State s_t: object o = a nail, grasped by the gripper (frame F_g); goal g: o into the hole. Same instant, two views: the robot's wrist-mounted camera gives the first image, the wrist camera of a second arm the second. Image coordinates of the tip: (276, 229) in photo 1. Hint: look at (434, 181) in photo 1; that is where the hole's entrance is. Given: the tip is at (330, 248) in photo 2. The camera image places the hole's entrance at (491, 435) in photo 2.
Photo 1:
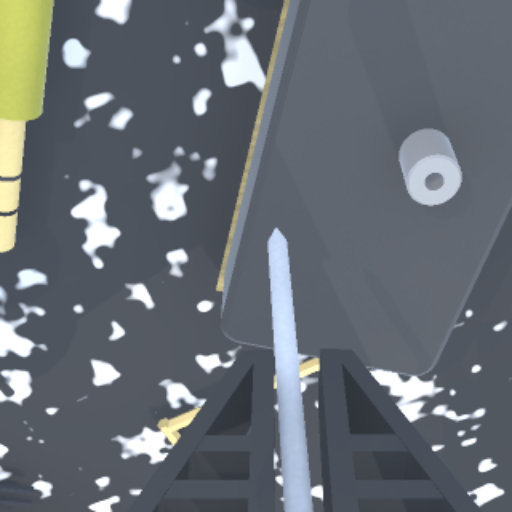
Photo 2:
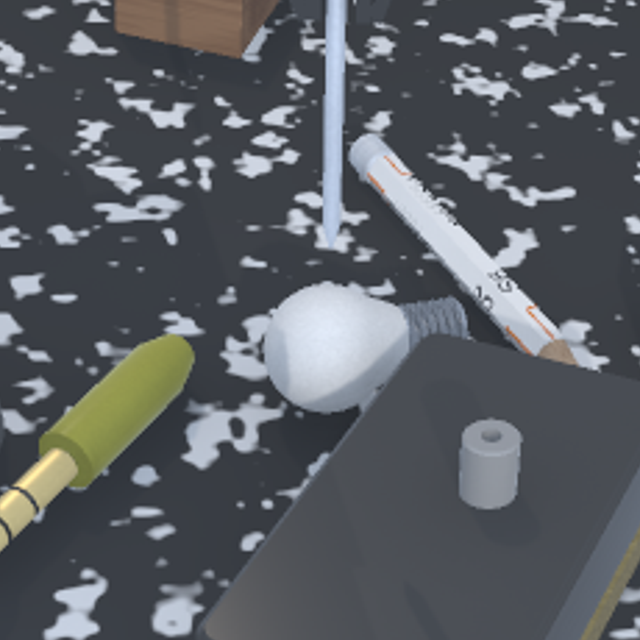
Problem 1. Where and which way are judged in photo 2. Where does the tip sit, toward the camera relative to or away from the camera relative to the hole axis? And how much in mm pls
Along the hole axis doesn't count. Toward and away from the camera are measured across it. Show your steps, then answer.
Photo 2: tip at (330, 248), hole at (491, 435)
Photo 1: tip at (276, 229), hole at (434, 181)
Let g be the gap along the axis, d the offset away from photo 2's camera, and s the offset to the right in photo 2
s ≈ -24.6 mm
In photo 2 it looks 25.5 mm out along the axis: 0.79 g + 0.61 d + 0.04 s = 25.5
In photo 1 it looks -1.6 mm out along the axis: 0.47 g - 0.86 d + 0.21 s = -1.6
Solving: g = 25.8 mm, d = 10.0 mm
Answer: Away, 10.0 mm
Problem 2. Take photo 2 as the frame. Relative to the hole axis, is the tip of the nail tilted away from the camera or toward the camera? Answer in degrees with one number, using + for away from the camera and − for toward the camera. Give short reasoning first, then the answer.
Tip at (330, 248)
30 mm back along its center line: (335, 44)
If it were straight, that would be at (327, 43)
The difference has a component of 0.7 px toward the camera
At about 3.42 px/mm, that's 0.7 / 3.42 = 0.2 mm
Its rear end leans asin(0.2 / 30) = 0° that way
Answer: 0
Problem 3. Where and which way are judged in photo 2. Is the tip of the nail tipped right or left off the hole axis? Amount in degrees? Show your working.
Tip at (330, 248)
30 mm back along its center line: (335, 44)
If it were straight, that would be at (327, 43)
The difference has a component of 8.5 px right
At about 7.66 px/mm, that's 8.5 / 7.66 = 1.1 mm
Its rear end leans asin(1.1 / 30) = 2° that way, so its tip points left
Answer: Left, 2 degrees
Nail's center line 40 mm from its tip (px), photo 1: (292, 431)
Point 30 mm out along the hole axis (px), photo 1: (467, 281)
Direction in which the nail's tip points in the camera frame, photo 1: [-0.01, -0.64, 0.77]
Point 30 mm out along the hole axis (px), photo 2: (505, 260)
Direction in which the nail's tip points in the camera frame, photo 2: [0.02, 0.67, 0.74]
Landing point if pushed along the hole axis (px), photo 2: (333, 395)
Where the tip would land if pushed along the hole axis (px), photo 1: (276, 148)
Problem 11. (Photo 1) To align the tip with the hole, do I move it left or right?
Right
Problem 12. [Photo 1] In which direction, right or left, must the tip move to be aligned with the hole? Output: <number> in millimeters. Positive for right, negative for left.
23.9
